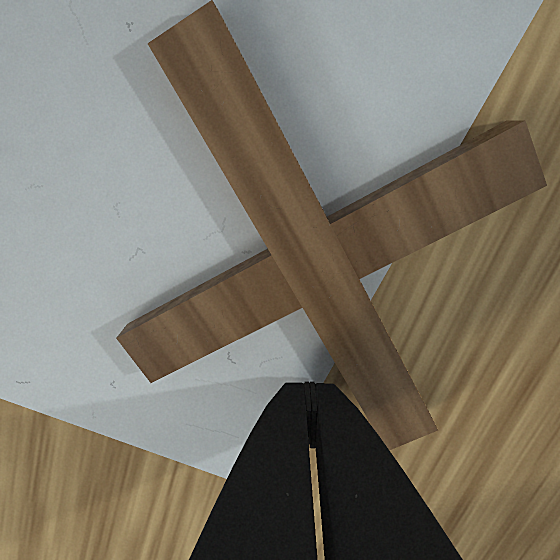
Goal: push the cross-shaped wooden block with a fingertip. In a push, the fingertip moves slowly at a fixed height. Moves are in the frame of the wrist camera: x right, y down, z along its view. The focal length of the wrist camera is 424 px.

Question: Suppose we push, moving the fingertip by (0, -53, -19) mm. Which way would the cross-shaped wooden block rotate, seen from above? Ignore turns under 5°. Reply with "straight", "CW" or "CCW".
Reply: straight

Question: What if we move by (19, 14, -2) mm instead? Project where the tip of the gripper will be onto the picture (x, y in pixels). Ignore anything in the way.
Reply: (362, 441)

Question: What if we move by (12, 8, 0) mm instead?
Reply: (343, 421)

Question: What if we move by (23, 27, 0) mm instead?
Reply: (372, 474)

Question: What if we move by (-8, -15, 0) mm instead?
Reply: (286, 356)
